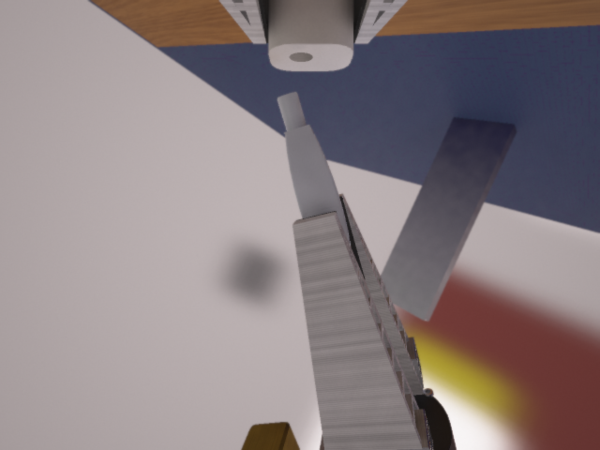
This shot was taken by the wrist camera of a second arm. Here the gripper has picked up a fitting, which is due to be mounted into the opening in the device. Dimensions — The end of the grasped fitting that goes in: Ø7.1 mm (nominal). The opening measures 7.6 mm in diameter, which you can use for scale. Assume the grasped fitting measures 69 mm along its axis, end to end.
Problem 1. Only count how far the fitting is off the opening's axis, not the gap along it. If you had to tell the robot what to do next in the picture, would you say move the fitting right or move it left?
I'd say move it right.

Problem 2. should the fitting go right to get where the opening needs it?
yes

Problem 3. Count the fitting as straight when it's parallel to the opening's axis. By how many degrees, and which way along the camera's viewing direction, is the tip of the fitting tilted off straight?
10.5° toward the camera

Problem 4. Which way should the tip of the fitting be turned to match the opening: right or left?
Right

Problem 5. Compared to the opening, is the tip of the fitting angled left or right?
Left.

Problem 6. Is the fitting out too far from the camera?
Yes

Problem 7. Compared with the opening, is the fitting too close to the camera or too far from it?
Too far

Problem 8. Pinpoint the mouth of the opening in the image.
[301, 57]

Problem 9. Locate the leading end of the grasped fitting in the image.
[286, 95]

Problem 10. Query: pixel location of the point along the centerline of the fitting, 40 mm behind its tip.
[319, 205]

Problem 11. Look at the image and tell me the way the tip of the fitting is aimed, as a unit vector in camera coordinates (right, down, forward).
[-0.29, -0.92, -0.26]

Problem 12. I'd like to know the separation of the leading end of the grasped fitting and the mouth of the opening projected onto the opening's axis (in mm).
9.7 mm

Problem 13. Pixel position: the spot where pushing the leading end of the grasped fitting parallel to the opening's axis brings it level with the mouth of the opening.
[286, 65]

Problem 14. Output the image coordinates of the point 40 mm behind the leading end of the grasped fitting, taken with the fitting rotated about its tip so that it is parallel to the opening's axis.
[287, 213]
